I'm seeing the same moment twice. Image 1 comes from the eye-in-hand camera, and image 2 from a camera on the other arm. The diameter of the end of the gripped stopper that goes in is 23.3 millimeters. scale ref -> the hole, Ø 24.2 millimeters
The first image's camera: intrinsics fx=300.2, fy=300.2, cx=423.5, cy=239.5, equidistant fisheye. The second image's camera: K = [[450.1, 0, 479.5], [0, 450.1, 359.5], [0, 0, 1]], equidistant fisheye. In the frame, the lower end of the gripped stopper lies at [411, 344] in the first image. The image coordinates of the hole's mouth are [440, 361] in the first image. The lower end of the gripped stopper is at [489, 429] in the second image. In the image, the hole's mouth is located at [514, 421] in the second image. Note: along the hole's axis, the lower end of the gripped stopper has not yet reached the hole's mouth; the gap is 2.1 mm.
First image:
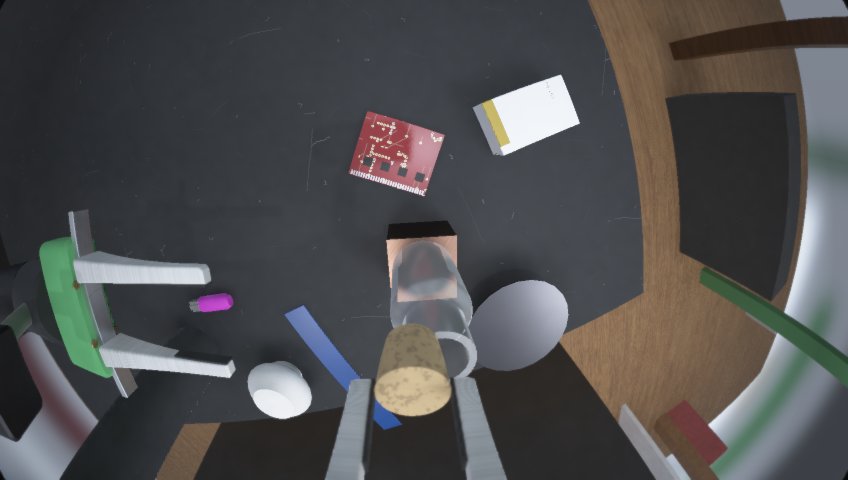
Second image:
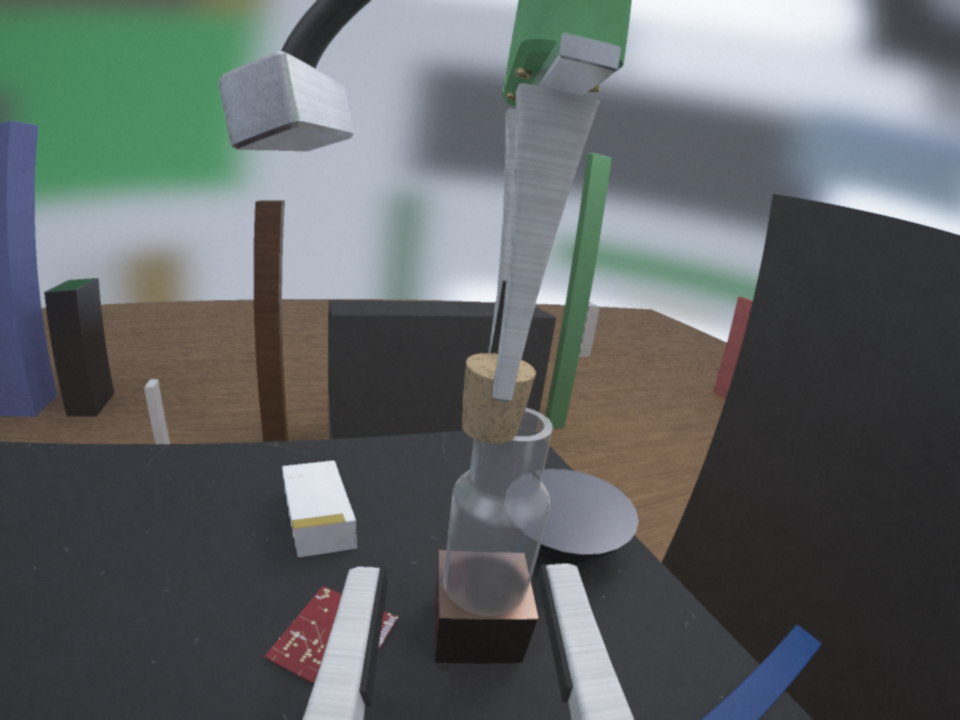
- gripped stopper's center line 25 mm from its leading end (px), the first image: [412, 392]
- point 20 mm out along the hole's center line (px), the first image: [447, 395]
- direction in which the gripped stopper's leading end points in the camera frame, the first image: [-0.05, -0.33, 0.94]
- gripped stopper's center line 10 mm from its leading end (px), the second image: [493, 405]
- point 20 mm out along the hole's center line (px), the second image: [522, 376]
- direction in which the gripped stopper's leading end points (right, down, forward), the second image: [-0.15, 0.92, 0.36]
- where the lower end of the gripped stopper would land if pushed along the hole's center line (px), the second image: [488, 433]
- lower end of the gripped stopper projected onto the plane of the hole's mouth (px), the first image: [411, 341]

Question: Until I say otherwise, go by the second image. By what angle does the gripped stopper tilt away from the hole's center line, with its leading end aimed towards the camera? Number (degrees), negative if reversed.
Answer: -1

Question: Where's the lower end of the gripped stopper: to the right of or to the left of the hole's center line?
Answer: left

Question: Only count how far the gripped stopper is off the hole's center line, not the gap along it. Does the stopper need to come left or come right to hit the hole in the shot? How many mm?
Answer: Right, 9.4 mm

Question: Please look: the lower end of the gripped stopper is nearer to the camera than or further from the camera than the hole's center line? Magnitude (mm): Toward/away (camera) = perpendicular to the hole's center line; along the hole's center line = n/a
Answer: nearer, 13.5 mm
